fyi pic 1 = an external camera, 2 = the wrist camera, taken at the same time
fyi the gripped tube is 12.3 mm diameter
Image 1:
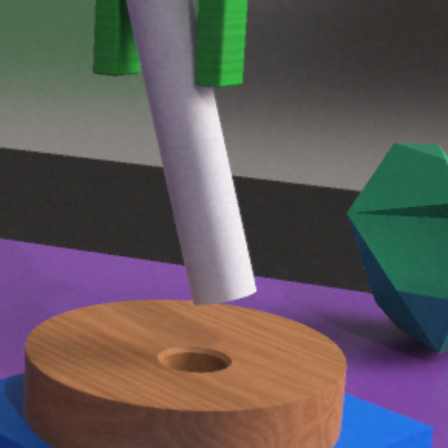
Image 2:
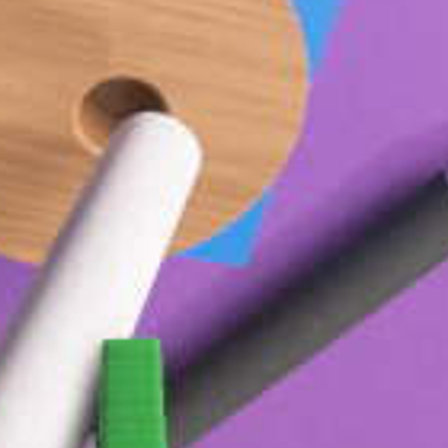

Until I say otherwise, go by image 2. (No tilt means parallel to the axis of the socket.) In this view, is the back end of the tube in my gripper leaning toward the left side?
Yes
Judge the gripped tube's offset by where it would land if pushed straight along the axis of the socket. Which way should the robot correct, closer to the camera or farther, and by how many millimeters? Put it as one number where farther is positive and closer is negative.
+2 mm
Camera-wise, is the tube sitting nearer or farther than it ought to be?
nearer
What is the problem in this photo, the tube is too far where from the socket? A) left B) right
B
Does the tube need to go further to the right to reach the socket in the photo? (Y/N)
N
